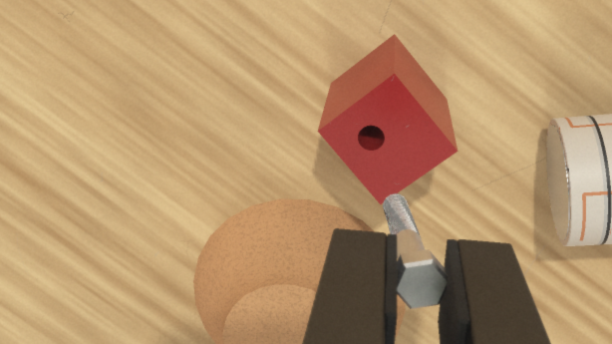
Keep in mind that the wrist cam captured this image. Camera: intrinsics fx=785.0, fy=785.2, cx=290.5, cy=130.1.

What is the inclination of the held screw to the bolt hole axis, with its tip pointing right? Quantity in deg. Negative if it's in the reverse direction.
-6

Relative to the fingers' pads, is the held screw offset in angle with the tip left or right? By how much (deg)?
Left, 6 deg

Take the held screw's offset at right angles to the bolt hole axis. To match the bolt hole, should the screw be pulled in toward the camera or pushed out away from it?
Pulled in

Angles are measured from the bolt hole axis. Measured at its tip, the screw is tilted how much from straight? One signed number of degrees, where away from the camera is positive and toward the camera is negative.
+5°

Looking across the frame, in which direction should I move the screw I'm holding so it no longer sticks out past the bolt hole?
To the left.

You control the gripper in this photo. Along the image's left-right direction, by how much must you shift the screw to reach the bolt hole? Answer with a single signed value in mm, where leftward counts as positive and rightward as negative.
+5.6 mm

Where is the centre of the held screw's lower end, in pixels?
(395, 205)

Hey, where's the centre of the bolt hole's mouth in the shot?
(371, 138)

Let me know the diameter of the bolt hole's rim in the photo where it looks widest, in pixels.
27 px

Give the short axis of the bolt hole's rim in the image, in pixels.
25 px

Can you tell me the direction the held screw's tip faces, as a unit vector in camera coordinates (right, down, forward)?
[0.01, -0.26, 0.97]

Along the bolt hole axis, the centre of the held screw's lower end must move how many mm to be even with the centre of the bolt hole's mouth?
27.2 mm

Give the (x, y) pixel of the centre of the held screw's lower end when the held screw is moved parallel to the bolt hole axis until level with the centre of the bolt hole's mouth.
(395, 155)
